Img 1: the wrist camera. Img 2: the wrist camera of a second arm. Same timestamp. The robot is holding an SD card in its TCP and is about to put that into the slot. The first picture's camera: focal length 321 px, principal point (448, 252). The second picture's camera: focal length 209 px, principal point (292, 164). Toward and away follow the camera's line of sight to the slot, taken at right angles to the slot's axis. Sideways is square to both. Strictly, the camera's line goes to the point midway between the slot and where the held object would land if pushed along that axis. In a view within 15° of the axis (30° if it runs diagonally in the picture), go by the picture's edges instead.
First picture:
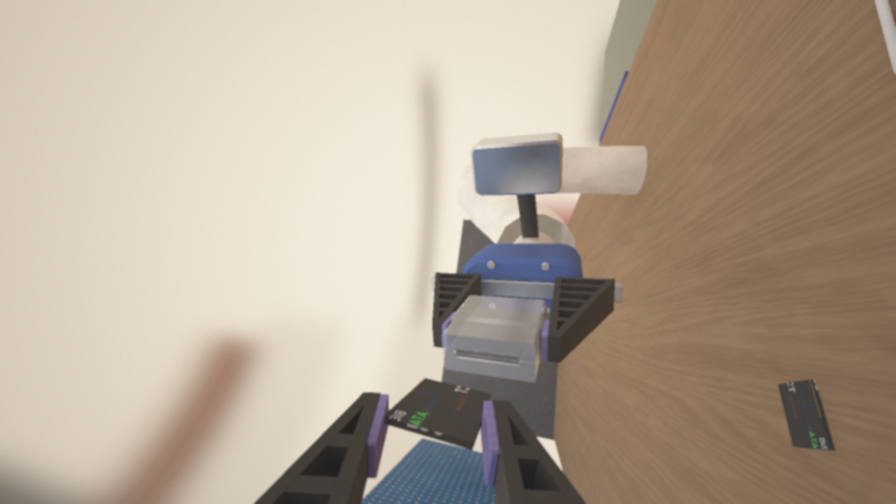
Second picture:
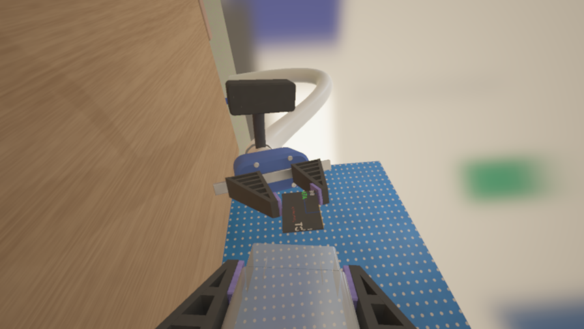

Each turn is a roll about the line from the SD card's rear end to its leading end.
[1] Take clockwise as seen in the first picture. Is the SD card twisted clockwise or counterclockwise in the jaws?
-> clockwise
